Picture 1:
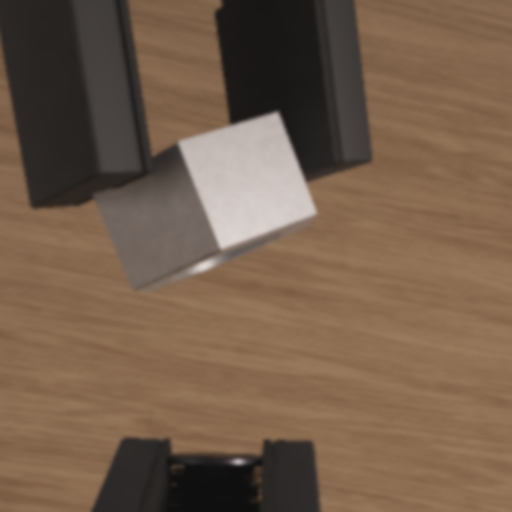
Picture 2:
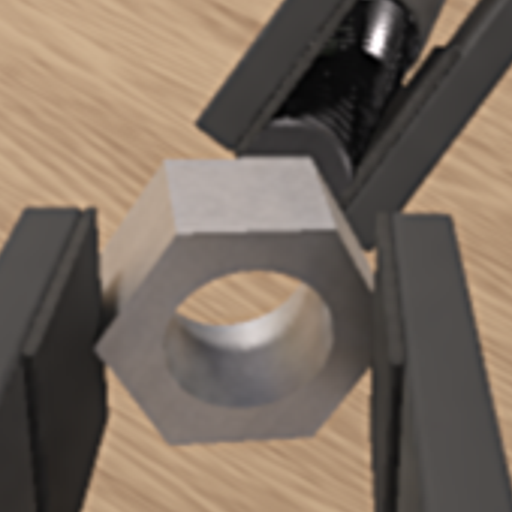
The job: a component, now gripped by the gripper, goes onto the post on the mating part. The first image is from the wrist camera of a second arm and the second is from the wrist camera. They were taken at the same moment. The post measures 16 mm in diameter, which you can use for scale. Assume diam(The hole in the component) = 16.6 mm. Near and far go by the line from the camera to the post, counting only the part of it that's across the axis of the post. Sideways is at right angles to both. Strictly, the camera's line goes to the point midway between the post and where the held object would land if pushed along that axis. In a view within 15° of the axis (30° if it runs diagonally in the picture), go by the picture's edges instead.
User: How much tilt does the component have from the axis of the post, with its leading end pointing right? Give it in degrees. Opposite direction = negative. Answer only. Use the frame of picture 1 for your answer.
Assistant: 23
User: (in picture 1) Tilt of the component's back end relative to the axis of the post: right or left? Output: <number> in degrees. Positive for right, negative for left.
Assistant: -23
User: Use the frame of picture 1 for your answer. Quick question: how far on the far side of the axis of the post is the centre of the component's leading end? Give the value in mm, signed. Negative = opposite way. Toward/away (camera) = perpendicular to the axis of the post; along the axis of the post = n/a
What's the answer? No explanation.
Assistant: -2.2
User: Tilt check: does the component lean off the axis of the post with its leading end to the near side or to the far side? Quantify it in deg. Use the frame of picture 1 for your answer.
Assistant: Far side, 7°
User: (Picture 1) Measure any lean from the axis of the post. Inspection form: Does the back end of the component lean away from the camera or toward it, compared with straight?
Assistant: The back end leans 7° toward the camera.
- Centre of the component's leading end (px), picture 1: [226, 256]
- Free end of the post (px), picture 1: [214, 454]
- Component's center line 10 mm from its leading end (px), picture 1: [198, 187]
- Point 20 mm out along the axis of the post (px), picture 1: [216, 311]
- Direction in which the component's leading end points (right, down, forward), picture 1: [0.38, 0.92, 0.14]
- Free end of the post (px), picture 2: [292, 177]
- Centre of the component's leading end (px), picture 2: [230, 262]
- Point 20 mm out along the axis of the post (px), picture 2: [249, 251]
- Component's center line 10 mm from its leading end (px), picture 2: [243, 319]
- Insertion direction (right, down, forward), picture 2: [0.25, -0.42, 0.87]
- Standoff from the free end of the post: 27.3 mm
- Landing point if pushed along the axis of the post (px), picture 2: [292, 159]
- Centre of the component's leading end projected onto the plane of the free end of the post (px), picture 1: [224, 455]
